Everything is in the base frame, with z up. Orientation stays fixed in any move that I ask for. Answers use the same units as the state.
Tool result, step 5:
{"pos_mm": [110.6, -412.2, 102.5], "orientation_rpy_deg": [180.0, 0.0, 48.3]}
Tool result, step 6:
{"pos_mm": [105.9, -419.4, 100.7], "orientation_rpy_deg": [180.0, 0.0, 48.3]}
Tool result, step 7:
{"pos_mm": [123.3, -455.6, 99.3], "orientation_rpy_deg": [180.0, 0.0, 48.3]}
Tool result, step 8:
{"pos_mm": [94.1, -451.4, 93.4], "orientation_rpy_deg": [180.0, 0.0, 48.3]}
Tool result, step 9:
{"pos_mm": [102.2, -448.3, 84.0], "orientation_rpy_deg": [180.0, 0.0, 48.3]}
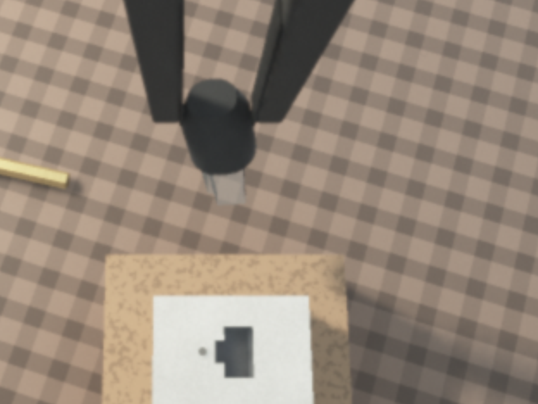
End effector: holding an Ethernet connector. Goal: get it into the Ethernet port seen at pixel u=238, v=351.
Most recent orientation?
[180.0, 0.0, 48.3]
